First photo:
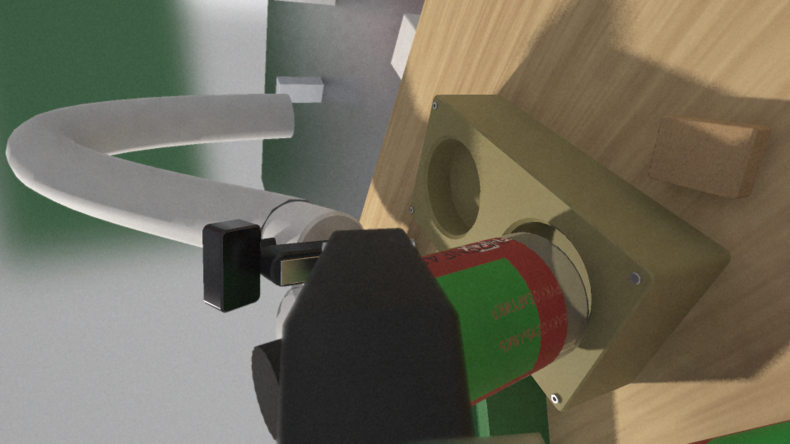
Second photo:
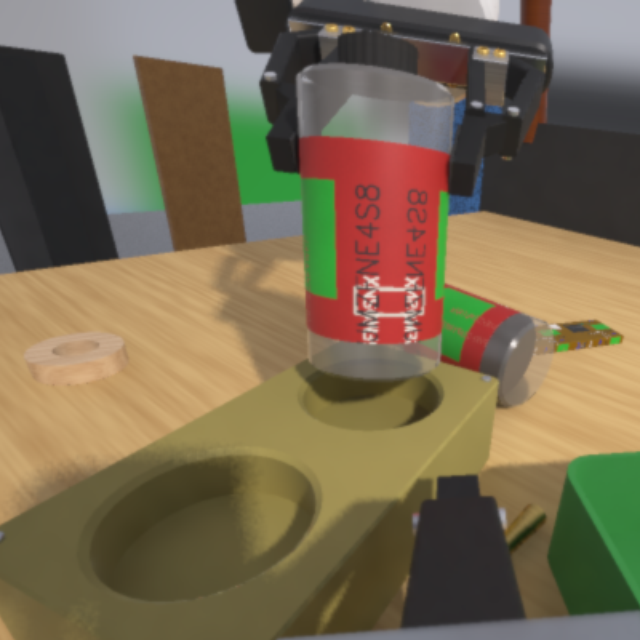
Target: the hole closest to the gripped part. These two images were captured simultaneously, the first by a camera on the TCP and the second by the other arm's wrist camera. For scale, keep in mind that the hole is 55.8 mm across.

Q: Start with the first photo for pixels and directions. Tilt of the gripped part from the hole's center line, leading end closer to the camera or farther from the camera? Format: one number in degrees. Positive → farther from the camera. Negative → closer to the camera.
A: 8
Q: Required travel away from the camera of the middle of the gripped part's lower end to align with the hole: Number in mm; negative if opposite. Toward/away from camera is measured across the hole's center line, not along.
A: 6.6
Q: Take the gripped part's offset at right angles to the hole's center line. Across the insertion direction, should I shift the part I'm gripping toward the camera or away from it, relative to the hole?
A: I should shift it away from the camera.
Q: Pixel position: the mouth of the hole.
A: (536, 283)
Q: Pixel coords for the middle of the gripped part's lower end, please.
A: (532, 294)
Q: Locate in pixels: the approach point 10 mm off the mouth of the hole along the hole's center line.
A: (519, 288)
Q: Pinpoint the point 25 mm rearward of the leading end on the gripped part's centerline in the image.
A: (491, 309)
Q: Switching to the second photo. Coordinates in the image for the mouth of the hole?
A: (373, 390)
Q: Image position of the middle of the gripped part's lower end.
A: (376, 361)
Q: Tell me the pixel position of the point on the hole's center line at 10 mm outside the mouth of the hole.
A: (372, 369)
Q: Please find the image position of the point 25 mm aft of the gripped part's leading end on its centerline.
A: (376, 303)
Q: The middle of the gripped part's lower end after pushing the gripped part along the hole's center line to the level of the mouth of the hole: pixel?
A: (376, 381)
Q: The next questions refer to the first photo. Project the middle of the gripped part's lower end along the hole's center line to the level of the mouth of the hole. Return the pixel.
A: (549, 290)
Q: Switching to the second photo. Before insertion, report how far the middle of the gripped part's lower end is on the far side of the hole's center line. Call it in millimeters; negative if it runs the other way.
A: 7.6
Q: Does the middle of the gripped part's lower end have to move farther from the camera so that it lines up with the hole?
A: no
